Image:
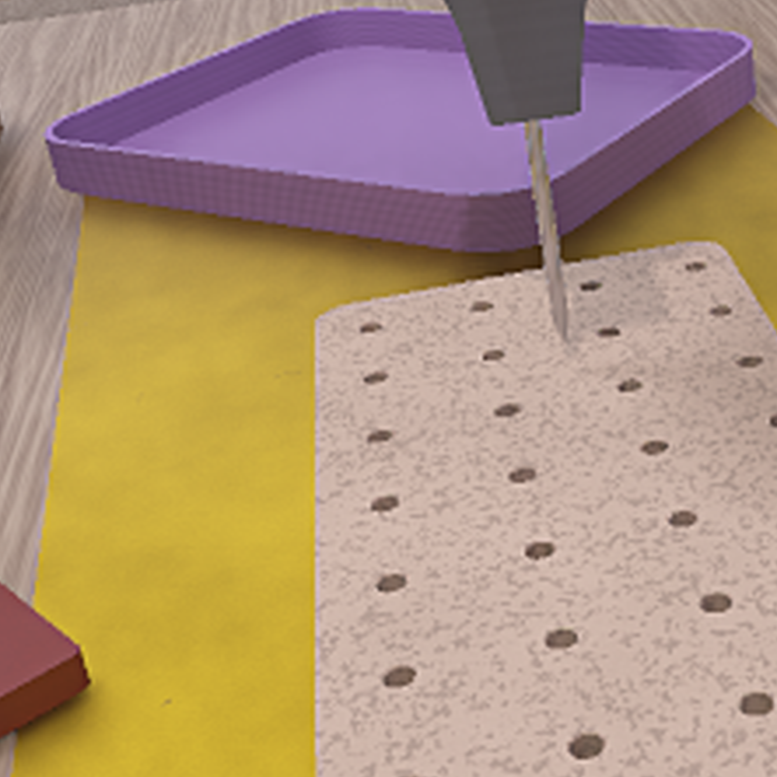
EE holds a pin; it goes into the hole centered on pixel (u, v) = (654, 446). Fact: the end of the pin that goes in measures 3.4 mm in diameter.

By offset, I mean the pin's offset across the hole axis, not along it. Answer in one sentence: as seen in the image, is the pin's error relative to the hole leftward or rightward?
Its error is leftward.

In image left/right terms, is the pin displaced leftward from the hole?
Yes

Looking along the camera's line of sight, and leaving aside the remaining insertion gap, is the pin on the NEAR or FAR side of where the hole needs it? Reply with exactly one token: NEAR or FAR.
FAR

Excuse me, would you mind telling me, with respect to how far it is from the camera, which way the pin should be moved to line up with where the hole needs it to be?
Nearer the camera
